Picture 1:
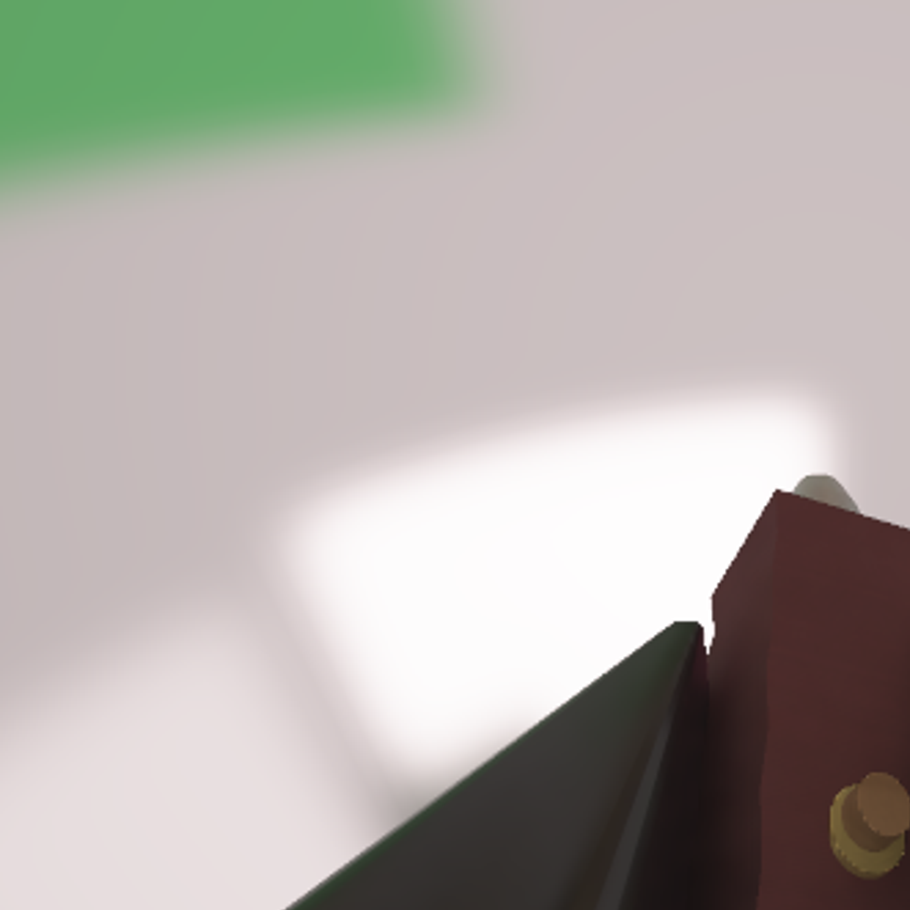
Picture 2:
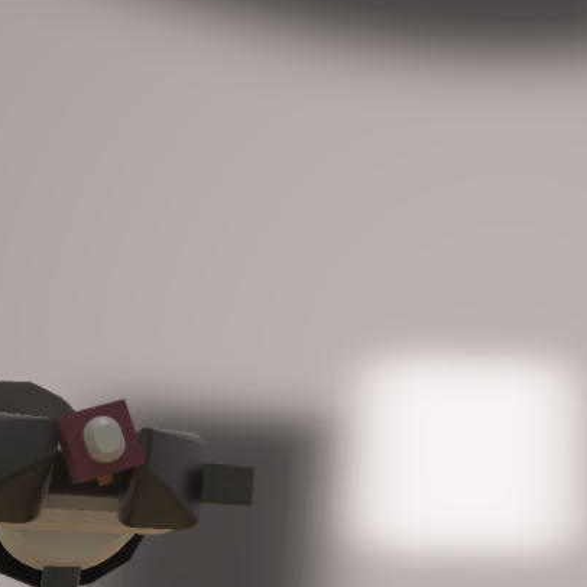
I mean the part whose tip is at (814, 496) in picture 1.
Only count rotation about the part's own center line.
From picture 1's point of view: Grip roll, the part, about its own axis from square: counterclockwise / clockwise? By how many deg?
24.1° clockwise
